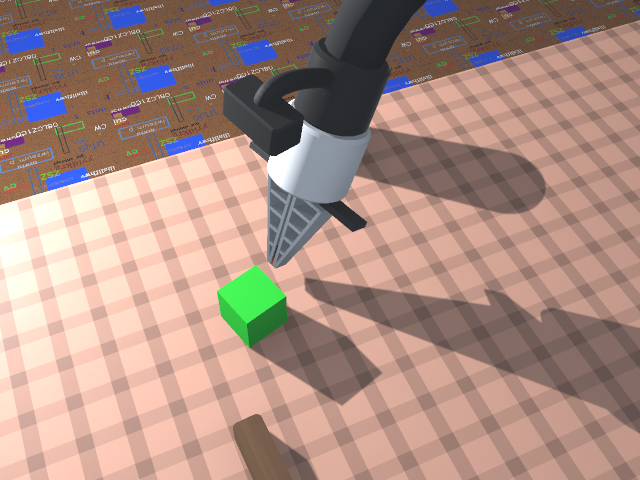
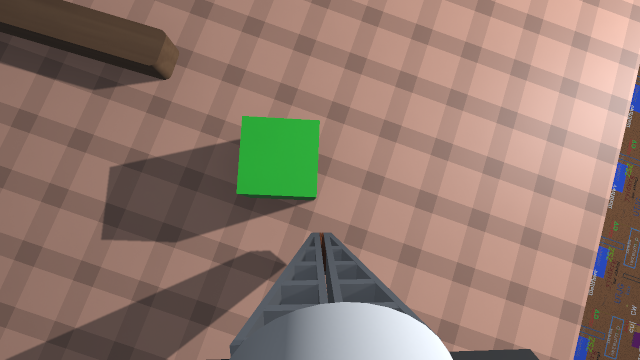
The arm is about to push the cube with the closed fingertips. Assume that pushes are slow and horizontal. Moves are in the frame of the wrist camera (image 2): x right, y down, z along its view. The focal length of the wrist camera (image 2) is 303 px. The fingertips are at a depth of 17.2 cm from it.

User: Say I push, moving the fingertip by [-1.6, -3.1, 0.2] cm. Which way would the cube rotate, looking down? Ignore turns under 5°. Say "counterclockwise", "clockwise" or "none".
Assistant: none

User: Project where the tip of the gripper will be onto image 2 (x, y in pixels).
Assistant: [292, 188]

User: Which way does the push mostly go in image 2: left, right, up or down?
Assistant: up

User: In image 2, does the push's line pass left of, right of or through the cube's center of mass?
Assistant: Through it

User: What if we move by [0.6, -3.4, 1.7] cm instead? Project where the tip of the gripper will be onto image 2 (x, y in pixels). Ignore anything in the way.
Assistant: [331, 182]
